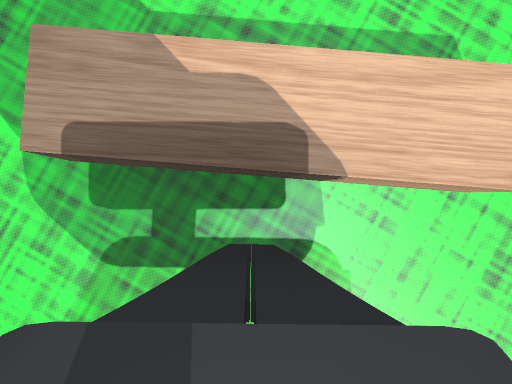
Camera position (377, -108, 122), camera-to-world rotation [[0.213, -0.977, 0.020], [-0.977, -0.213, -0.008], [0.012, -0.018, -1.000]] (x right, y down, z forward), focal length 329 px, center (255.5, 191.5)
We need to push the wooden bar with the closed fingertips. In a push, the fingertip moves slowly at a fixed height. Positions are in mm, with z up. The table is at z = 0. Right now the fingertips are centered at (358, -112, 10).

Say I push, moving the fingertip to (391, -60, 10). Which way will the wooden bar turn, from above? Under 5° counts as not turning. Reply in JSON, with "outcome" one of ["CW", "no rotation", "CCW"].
{"outcome": "CW"}
